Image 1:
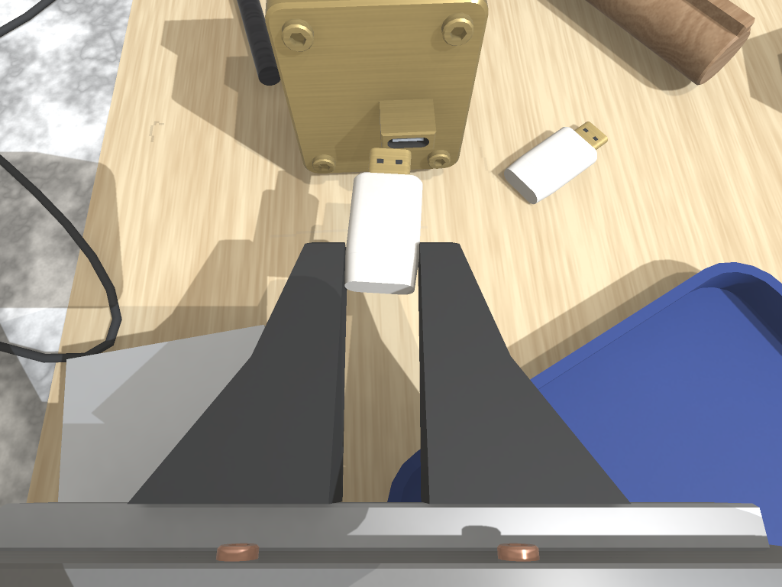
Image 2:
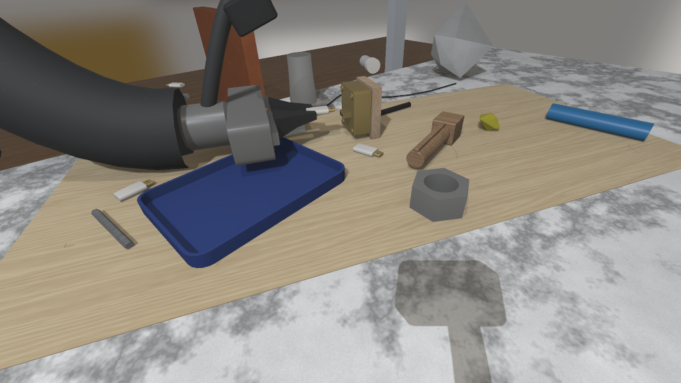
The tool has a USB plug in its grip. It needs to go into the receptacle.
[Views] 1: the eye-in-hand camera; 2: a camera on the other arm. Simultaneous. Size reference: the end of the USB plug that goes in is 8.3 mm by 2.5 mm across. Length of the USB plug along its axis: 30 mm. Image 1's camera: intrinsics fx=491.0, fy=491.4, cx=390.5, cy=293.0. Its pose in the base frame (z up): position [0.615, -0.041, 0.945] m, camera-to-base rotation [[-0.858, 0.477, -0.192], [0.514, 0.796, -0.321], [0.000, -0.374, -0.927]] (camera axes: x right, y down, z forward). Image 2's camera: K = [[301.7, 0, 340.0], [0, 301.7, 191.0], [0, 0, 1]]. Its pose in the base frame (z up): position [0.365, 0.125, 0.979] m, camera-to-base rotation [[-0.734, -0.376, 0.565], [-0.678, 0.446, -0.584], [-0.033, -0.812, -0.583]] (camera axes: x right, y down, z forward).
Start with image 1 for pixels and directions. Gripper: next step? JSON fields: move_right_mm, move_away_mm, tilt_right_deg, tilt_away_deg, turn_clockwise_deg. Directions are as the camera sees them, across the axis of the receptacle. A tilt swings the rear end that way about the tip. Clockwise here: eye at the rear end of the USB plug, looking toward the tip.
{"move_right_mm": 3.8, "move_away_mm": 5.4, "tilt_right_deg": 7, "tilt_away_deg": 1, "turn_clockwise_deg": 0}
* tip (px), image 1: [390, 151]
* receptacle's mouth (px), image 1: [408, 143]
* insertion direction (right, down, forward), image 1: [-0.05, -0.93, 0.37]
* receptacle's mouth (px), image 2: [341, 114]
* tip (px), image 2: [334, 108]
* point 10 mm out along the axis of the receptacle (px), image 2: [332, 115]
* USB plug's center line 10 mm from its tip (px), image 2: [325, 109]
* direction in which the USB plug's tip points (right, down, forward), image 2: [0.98, -0.15, 0.16]
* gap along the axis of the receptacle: 6.1 mm
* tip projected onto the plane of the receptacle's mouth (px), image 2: [340, 108]
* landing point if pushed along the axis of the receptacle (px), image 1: [389, 127]
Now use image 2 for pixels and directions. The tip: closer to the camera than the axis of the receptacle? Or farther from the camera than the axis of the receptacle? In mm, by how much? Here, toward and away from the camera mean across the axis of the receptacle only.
1.9 mm farther
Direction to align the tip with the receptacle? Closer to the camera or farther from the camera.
closer
